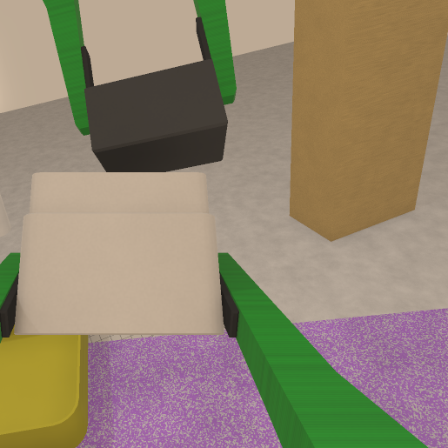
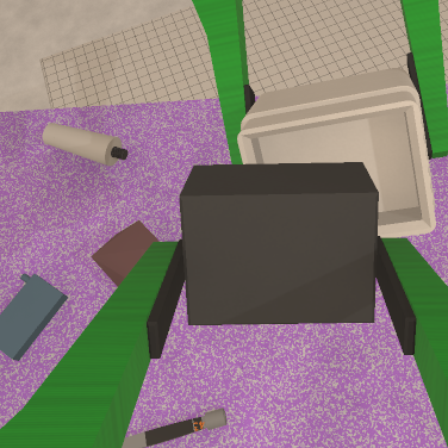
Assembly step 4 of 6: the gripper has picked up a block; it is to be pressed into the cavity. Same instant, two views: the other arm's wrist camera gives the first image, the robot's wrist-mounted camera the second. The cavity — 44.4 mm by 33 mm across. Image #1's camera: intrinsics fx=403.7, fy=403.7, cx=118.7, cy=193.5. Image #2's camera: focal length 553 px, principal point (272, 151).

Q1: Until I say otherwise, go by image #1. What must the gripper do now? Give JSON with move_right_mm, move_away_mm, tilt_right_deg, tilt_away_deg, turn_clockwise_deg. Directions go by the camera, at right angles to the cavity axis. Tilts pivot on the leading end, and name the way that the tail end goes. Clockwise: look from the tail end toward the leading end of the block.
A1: {"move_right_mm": -15.5, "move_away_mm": -3.6, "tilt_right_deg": 8, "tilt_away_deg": 1, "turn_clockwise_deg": -11}

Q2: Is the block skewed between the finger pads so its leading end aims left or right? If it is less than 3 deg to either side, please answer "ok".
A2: ok

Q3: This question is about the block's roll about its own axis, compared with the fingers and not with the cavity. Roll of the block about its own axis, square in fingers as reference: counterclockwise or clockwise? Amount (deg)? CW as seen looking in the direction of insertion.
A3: 0 deg
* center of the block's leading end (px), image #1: (163, 157)
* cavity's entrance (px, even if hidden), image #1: (119, 195)
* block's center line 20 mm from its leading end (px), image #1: (153, 108)
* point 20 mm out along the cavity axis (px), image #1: (119, 141)
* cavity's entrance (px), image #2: (336, 181)
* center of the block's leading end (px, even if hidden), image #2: (279, 220)
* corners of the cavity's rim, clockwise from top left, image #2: (249, 140), (406, 113), (423, 222), (274, 243)
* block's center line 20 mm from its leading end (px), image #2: (279, 253)
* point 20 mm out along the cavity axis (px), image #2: (334, 210)
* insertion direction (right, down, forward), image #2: [0.14, -0.31, 0.94]
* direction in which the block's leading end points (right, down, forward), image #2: [0.00, -0.27, 0.96]
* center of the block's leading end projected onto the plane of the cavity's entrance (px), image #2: (285, 198)
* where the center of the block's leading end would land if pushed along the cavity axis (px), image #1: (164, 197)

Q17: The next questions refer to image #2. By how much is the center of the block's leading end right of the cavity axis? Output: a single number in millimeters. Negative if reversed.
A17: -13.6

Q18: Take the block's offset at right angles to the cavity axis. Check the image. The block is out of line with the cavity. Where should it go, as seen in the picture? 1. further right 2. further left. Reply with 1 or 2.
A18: 1
